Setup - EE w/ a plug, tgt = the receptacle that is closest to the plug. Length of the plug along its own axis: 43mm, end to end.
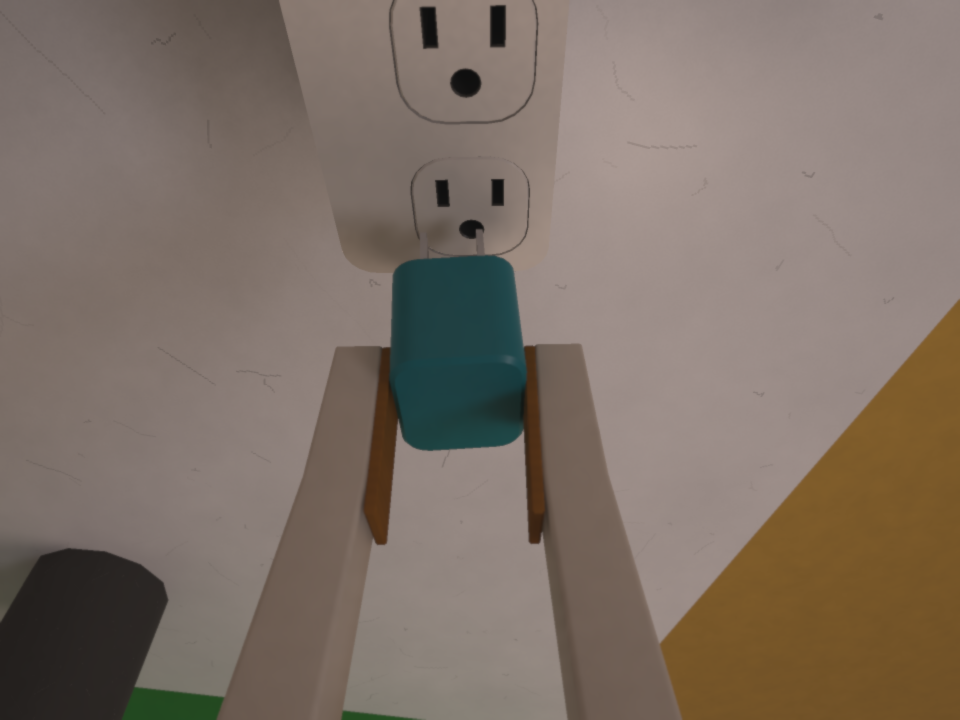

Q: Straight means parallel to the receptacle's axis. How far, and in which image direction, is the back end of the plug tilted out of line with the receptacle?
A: 4° to the right

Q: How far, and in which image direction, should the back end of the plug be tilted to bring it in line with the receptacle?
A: 4° to the left

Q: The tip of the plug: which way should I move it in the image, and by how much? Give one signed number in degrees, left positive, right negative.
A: -4°

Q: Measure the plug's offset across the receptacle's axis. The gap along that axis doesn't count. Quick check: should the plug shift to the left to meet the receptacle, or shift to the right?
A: It should shift to the right.

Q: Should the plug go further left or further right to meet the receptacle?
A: right

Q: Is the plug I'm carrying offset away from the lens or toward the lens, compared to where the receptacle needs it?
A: It's offset away from the lens.
